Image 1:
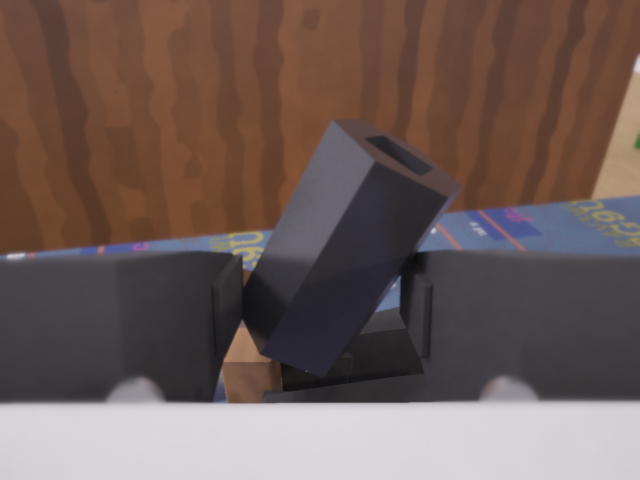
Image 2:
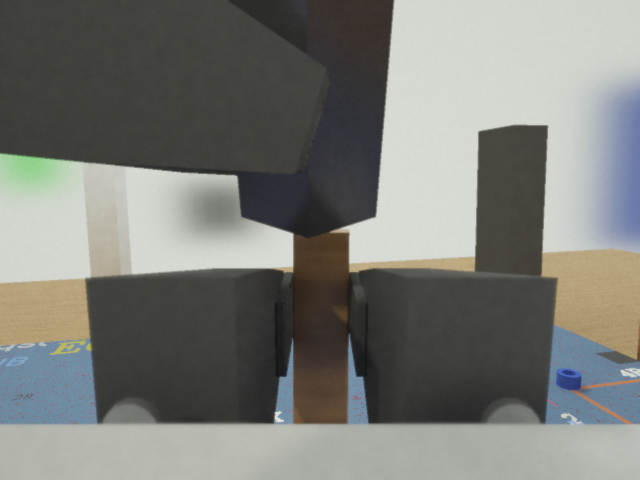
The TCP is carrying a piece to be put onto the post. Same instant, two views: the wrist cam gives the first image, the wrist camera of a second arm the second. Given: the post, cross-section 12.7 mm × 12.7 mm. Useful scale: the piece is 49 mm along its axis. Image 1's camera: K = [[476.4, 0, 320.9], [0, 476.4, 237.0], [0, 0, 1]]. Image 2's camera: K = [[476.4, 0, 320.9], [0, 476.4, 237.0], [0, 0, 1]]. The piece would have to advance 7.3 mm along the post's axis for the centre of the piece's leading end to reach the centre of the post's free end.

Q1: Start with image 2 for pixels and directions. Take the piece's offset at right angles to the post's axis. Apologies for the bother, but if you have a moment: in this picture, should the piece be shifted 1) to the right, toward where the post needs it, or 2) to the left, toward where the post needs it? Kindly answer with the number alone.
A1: 1
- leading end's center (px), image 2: (309, 199)
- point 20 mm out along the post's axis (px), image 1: (240, 278)
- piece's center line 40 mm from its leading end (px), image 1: (377, 190)
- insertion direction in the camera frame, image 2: [0.00, 1.00, 0.08]
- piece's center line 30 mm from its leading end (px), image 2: (308, 47)
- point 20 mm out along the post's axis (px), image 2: (322, 144)
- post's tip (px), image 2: (322, 230)

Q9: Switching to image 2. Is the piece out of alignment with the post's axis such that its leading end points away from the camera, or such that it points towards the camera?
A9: away

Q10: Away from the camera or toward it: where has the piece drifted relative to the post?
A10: Toward it

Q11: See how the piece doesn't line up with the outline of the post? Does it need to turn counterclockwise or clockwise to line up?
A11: counterclockwise

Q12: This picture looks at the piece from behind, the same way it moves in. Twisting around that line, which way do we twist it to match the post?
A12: Counterclockwise.
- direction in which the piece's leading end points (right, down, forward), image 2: [-0.01, 0.83, 0.55]
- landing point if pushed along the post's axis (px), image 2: (309, 234)
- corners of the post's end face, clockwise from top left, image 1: (230, 327), (277, 328), (271, 362), (219, 361)
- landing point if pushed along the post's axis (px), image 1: (295, 350)
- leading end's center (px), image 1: (293, 327)
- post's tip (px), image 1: (249, 344)
